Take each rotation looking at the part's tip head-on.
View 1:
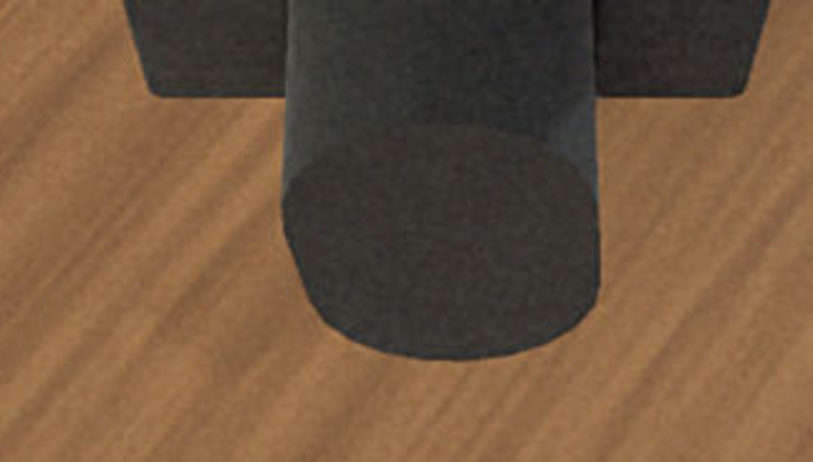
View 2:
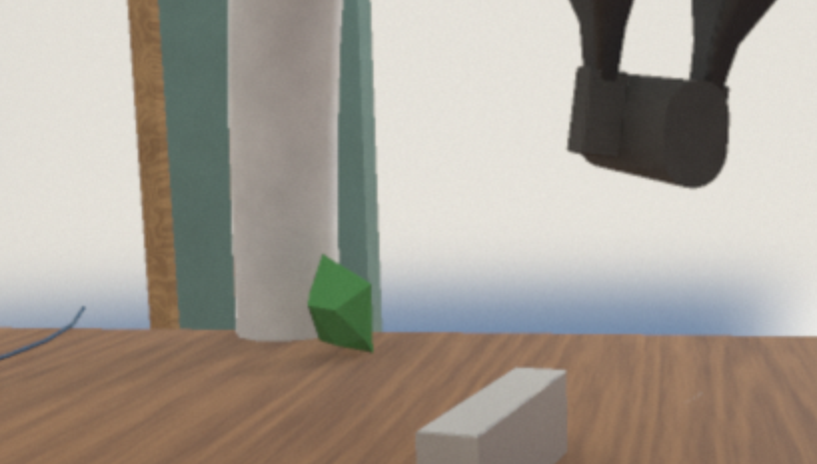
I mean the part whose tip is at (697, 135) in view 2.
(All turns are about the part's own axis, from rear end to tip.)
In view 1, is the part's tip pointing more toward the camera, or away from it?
toward
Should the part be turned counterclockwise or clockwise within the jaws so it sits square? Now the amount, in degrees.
clockwise, 6°
